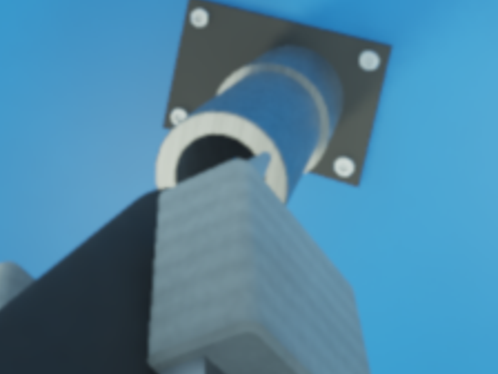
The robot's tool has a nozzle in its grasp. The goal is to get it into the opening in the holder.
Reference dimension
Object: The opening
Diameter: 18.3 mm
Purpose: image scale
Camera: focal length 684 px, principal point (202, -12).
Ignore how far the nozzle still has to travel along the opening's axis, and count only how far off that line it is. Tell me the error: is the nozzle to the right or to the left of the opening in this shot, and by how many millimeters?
To the right, 10.1 millimeters

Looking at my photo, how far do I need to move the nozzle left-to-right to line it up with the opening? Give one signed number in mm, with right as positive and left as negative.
-10.1 mm

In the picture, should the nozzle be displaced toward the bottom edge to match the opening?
Yes

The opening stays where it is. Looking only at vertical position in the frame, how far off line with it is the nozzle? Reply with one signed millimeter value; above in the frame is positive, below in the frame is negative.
+6.8 mm
